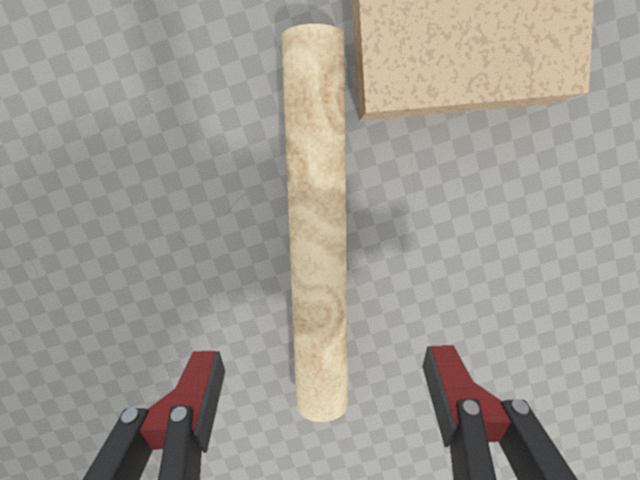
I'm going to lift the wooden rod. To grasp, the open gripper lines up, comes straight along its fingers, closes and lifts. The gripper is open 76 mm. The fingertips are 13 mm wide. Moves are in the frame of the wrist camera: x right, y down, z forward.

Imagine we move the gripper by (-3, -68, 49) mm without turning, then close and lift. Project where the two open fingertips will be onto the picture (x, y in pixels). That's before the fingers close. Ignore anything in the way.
(242, 196) and (390, 192)

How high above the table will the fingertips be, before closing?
8 mm

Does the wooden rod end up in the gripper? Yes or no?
Yes
